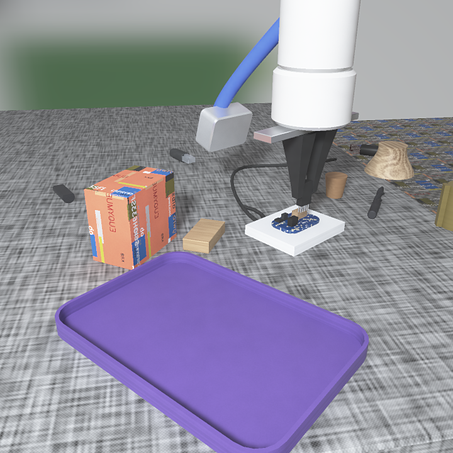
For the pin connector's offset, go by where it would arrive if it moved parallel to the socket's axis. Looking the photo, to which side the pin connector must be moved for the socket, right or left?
Left
